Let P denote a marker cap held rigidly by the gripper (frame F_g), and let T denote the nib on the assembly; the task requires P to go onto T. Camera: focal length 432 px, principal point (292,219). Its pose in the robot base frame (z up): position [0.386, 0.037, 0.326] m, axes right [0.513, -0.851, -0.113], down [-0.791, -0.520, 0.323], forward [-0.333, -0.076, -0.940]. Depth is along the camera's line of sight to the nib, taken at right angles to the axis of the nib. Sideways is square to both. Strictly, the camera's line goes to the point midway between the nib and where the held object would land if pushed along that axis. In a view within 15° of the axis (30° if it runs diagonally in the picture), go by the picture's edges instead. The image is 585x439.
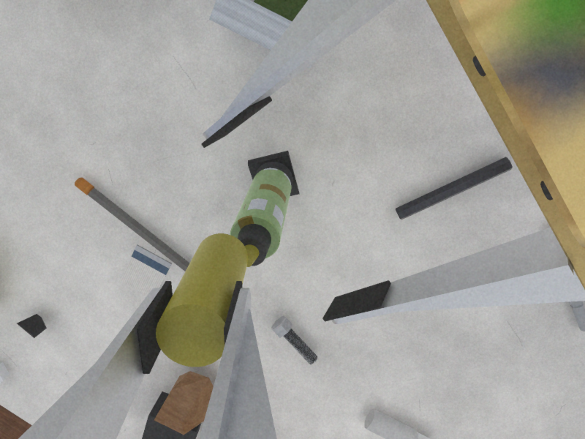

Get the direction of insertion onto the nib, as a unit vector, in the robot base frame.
[0.09, 0.09, -0.99]

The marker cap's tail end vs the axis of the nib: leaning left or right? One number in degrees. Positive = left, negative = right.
-2

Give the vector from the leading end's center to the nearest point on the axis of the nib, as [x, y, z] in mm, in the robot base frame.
[0.2, -10.3, -1.0]

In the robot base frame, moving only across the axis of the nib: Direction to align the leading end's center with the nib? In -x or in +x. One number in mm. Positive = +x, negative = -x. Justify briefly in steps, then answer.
Move right ≈ 10.3 mm, along [0.17, -0.98, -0.08]
Move away from the camera ≈ 1.5 mm, along [-0.98, -0.16, -0.11]
x: 10.3 × 0.17 + 1.5 × -0.98 = 0.3 mm
Final answer: 0.3

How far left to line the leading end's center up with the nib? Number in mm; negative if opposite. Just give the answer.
-10.3

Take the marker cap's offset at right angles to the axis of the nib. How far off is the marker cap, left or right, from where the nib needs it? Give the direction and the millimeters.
10.3 mm left

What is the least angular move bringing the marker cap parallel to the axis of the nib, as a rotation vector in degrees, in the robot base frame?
[0, -9, -1]

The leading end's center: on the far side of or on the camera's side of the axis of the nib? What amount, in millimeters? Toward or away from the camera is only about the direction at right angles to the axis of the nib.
Camera's side, 1.5 mm

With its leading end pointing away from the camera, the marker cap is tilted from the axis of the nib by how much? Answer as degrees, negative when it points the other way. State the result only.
8

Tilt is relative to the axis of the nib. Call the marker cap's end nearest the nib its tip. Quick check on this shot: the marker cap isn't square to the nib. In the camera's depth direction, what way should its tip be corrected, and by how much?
Toward the camera, 8°

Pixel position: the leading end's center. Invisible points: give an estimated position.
(222,257)

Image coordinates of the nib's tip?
(246,262)

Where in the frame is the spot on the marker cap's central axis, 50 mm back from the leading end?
(196,325)

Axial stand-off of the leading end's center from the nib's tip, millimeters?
4.8 mm
